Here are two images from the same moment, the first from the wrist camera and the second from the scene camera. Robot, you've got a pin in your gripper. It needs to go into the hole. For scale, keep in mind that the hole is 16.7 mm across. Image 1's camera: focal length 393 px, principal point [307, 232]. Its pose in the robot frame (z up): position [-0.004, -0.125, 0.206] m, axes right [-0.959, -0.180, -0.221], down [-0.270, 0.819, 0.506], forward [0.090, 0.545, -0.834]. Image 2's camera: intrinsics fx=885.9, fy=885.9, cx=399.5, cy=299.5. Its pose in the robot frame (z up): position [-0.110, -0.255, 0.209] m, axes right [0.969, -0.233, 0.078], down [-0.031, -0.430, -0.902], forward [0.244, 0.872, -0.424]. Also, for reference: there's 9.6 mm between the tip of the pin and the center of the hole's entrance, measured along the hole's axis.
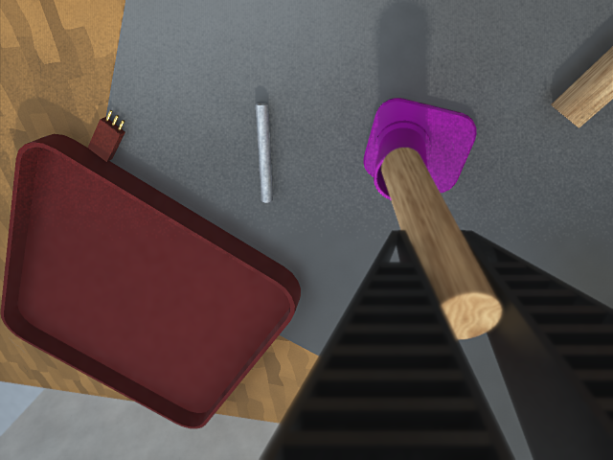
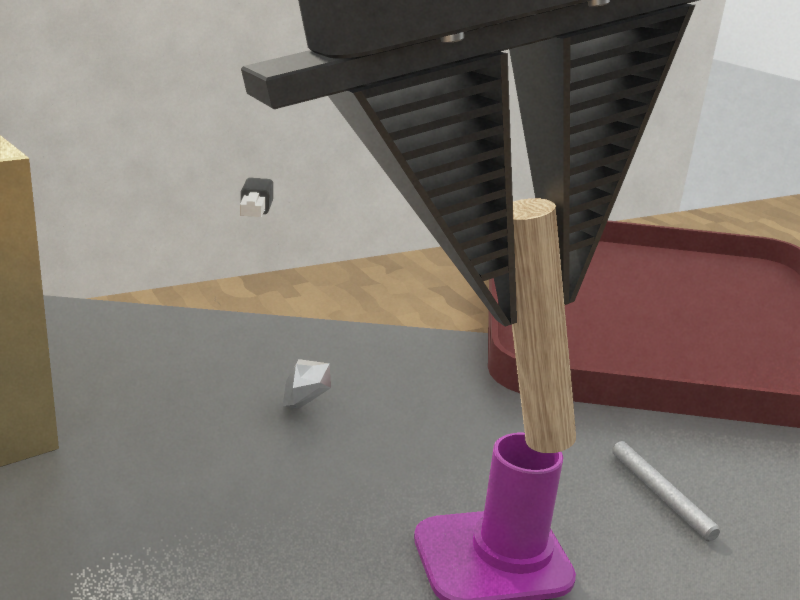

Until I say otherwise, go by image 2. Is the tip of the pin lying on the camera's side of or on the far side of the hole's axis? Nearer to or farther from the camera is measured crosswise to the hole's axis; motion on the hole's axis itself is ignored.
Camera's side
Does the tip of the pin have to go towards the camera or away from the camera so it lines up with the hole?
Away
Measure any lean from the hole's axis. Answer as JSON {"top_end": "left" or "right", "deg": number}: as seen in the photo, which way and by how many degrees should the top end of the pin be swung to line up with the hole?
{"top_end": "right", "deg": 13}
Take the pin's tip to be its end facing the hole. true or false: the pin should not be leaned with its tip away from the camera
true
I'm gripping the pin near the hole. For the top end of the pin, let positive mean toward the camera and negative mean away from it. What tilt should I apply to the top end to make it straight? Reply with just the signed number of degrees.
-4
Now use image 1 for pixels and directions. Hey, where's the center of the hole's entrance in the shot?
[400, 177]
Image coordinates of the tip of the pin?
[401, 166]
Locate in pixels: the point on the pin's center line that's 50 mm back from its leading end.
[445, 268]
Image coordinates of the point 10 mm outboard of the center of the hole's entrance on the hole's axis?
[399, 189]
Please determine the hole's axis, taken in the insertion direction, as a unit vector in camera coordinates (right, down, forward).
[0.22, -0.51, 0.83]
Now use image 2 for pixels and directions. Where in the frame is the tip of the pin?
[550, 438]
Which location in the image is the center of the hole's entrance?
[528, 451]
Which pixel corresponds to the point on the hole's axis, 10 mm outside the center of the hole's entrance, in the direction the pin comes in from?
[533, 420]
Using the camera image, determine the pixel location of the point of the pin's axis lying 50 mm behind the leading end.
[532, 264]
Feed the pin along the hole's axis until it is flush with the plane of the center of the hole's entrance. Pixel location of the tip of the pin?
[545, 468]
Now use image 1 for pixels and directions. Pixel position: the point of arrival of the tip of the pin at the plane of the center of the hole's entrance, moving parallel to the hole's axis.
[402, 156]
